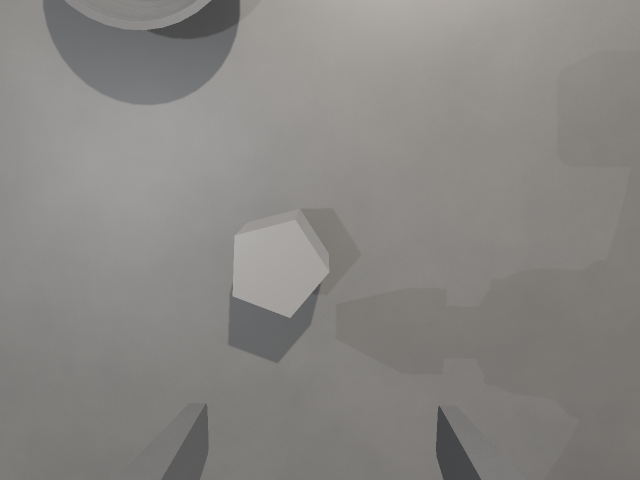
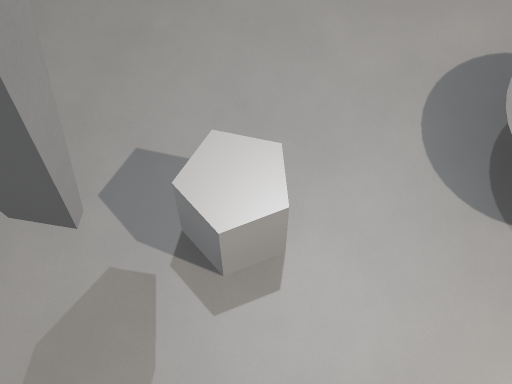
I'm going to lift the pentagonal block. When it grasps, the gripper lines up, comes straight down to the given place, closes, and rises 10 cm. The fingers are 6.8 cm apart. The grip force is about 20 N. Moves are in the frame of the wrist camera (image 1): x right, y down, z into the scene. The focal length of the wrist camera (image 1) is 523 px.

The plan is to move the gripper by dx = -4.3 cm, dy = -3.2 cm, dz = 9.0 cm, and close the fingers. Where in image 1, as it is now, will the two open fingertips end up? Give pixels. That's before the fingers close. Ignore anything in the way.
(157, 290) and (302, 291)

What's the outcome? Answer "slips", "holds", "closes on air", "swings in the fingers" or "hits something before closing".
hits something before closing
